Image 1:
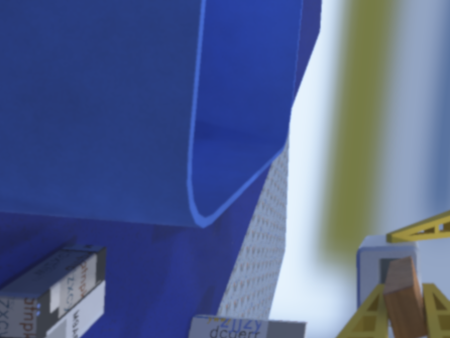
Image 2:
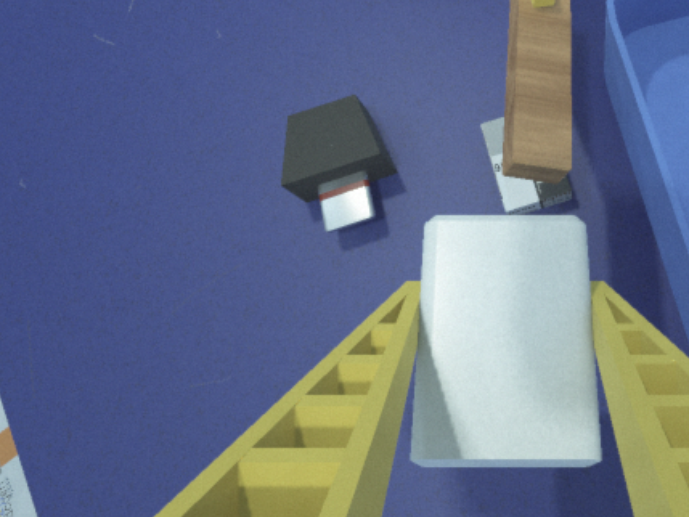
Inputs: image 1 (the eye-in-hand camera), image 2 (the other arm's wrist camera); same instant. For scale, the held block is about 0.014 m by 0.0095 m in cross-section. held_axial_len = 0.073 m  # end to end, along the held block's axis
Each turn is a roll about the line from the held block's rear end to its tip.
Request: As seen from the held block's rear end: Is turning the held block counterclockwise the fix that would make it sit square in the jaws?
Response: No

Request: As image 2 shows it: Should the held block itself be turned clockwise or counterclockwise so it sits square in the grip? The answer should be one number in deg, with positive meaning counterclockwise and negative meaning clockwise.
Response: 15
